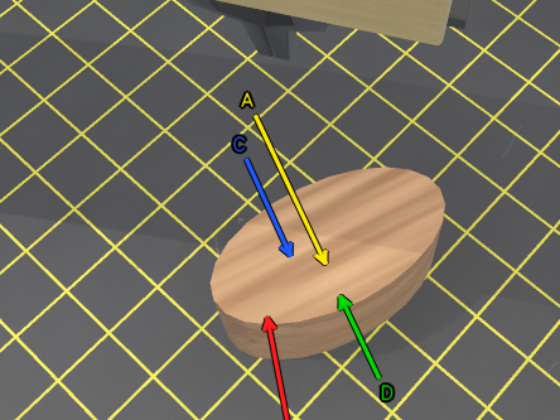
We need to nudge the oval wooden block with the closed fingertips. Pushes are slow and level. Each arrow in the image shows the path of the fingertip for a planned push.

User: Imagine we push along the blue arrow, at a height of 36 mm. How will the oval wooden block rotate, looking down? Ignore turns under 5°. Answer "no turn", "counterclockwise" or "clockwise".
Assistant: counterclockwise
